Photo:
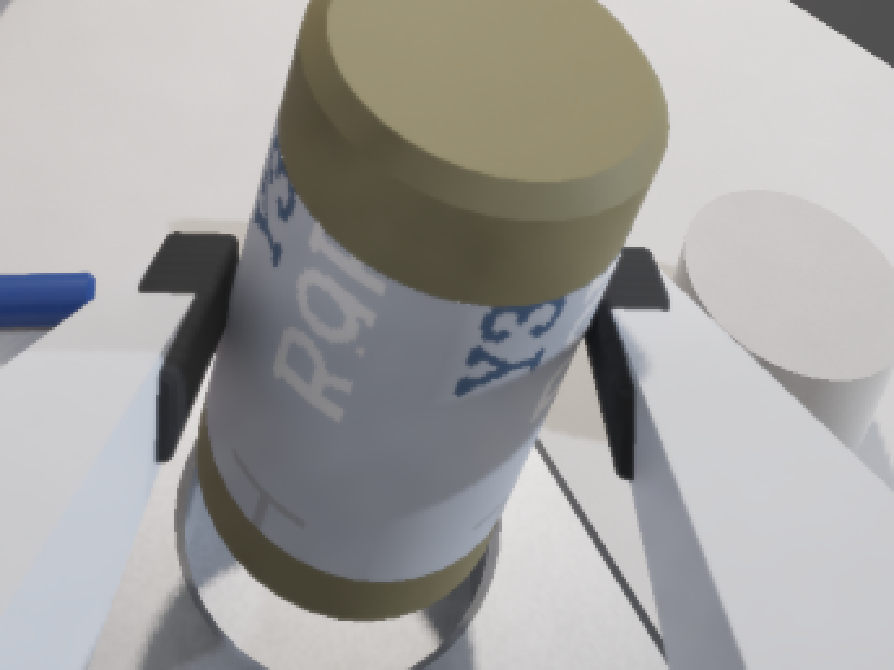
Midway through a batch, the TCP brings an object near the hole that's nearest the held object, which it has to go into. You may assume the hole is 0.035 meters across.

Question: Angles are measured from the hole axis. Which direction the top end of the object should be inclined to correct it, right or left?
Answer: It should be inclined to the left.
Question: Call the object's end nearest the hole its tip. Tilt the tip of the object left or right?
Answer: Right
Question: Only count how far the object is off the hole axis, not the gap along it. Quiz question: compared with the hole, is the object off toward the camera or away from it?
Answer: Toward it
